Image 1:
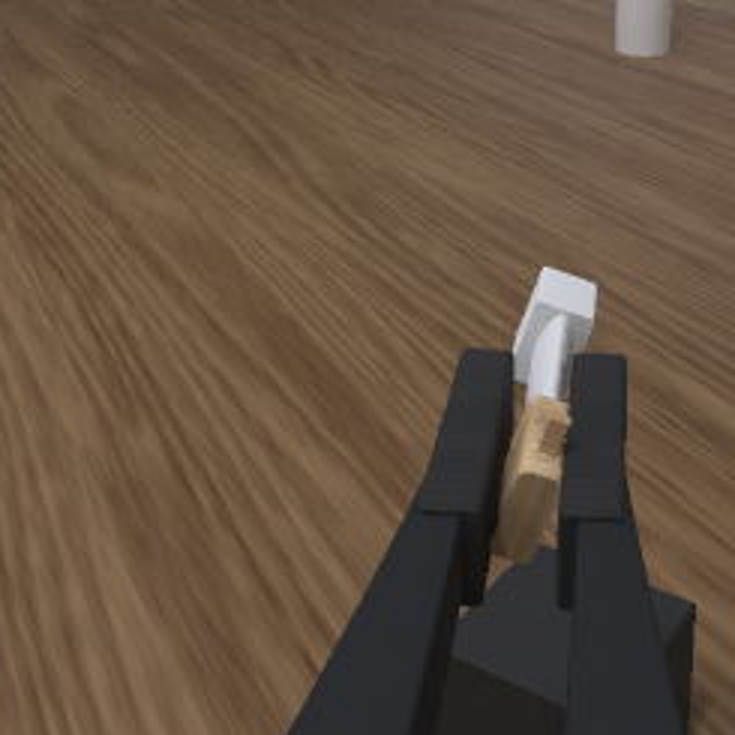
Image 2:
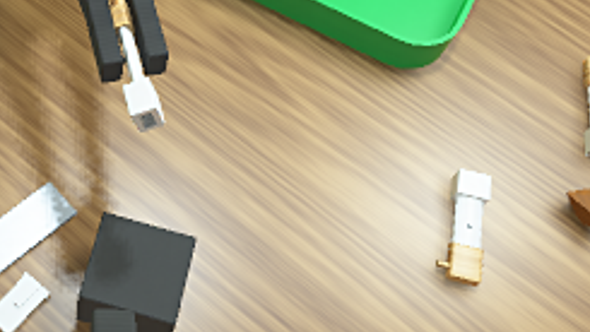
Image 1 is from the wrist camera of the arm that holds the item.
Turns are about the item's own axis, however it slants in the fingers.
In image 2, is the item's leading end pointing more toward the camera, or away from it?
toward
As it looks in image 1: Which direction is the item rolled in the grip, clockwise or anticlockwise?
clockwise
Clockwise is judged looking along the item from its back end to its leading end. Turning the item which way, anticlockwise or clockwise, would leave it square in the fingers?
anticlockwise
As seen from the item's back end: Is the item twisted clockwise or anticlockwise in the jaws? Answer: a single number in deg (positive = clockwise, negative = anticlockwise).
+18.7
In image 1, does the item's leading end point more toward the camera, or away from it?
away
